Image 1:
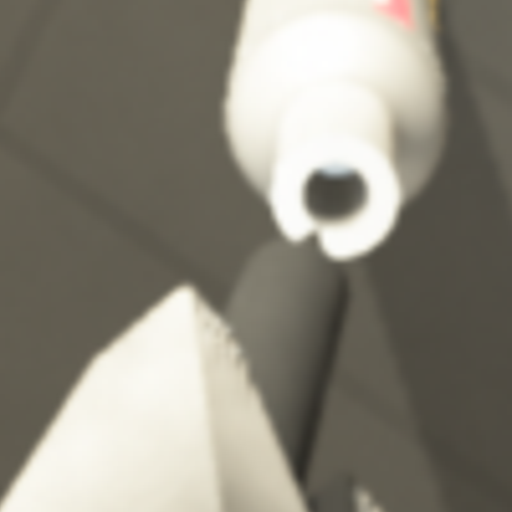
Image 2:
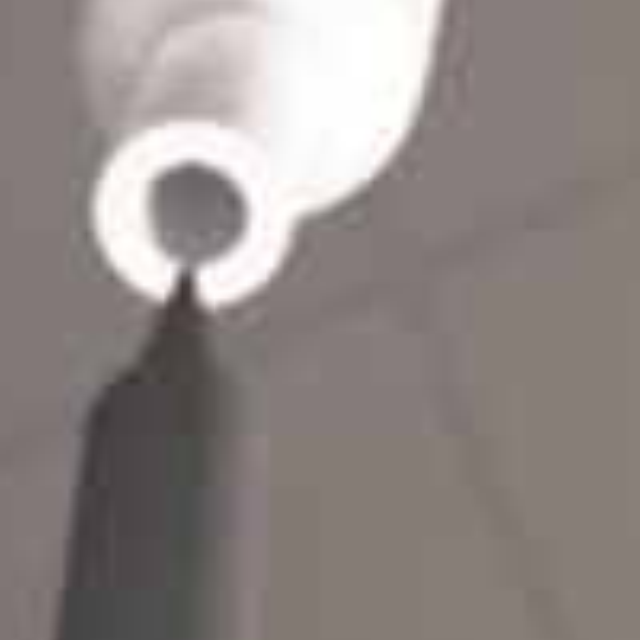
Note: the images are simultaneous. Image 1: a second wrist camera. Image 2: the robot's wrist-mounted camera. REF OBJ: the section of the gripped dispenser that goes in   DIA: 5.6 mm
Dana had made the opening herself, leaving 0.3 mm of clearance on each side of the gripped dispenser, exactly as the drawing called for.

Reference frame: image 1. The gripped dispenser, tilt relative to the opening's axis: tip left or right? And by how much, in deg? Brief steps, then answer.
Tip at [314, 234]
30 mm back along its center line: [279, 335]
If it were straight, that would be at [307, 371]
The difference has a component of 28.7 px left
At about 14.79 px/mm, that's 28.7 / 14.79 = 1.9 mm
Its rear end leans asin(1.9 / 30) = 4° that way, so its tip points right
Answer: right, 4 degrees

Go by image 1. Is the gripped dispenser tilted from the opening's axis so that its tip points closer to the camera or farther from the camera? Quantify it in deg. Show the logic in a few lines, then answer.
Tip at [314, 234]
30 mm back along its center line: [279, 335]
If it were straight, that would be at [307, 371]
The difference has a component of 33.3 px closer to the camera
At about 14.53 px/mm, that's 33.3 / 14.53 = 2.3 mm
Its rear end leans asin(2.3 / 30) = 4° that way, so its tip points farther from the camera
Answer: farther, 4 degrees

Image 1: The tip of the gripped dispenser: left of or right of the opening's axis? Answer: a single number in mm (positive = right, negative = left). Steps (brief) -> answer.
Tip at [314, 234], opening at [335, 195]
Gap along the axis ≈ 11.2 mm
Pushed straight in, it lands at [316, 193]
Its miss has a component of 18.9 px left
Scale that way ≈ 11.67 px/mm
Offset = 18.9 / 11.67 = 1.6 mm
Answer: -1.6
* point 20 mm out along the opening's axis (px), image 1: [333, 272]
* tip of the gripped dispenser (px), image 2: [186, 276]
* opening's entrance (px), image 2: [193, 214]
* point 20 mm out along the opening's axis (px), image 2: [138, 370]
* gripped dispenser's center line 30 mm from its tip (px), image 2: [162, 557]
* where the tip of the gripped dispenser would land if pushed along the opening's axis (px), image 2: [214, 194]
